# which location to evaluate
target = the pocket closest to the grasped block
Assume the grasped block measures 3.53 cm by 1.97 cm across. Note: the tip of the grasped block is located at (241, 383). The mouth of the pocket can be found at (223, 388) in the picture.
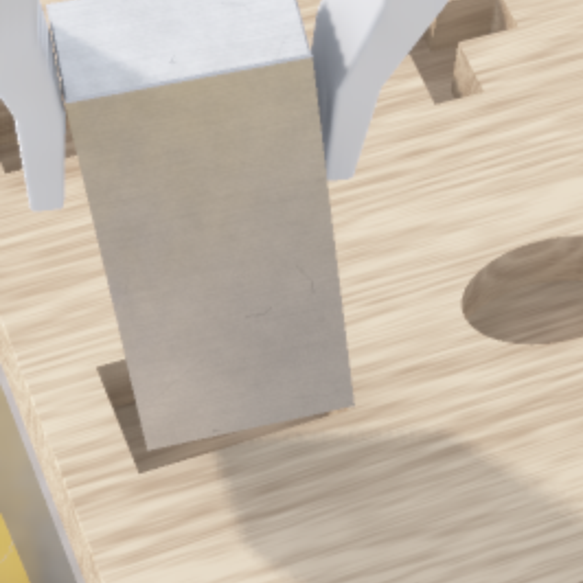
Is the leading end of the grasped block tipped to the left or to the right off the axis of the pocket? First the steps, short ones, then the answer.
Leading end at (241, 383)
50 mm back along its center line: (208, 199)
If it were straight, that would be at (253, 214)
The difference has a component of 45.9 px to the left
At about 6.52 px/mm, that's 45.9 / 6.52 = 7.0 mm
Its rear end leans asin(7.0 / 50) = 8° that way, so its leading end points to the right
So: right
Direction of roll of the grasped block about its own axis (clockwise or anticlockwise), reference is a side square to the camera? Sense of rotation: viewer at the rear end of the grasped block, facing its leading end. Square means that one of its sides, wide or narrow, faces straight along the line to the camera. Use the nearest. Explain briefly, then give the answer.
Across its leading end, its midline runs from (141, 404) to (341, 362)
Square to the camera, that would run from (140, 401) to (341, 365)
So it's rolled about 2° anticlockwise
So: anticlockwise
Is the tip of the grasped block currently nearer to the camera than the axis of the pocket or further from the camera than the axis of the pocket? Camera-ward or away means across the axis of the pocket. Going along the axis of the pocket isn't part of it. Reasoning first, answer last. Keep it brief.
Leading end at (241, 383), pocket at (223, 388)
Gap along the axis ≈ 12.9 mm
Pushed straight in, it lands at (239, 421)
Its miss has a component of 32.4 px nearer to the camera
Scale that way ≈ 4.87 px/mm
Offset = 32.4 / 4.87 = 6.7 mm
So: nearer
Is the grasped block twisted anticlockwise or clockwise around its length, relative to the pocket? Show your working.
Across its leading end, its midline runs from (141, 404) to (341, 362)
Matched to the pocket, that would run from (145, 418) to (336, 349)
So it's rolled about 10° clockwise
So: clockwise
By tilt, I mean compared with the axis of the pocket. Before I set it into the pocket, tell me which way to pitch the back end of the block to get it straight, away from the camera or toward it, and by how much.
Toward the camera by 3°
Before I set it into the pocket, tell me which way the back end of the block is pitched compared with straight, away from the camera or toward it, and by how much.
Away from the camera by 3°
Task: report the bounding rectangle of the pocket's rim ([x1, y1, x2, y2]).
[95, 307, 349, 474]
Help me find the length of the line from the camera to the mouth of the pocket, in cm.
46.6 cm
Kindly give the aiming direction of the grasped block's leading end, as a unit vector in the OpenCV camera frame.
[-0.04, 0.61, 0.79]
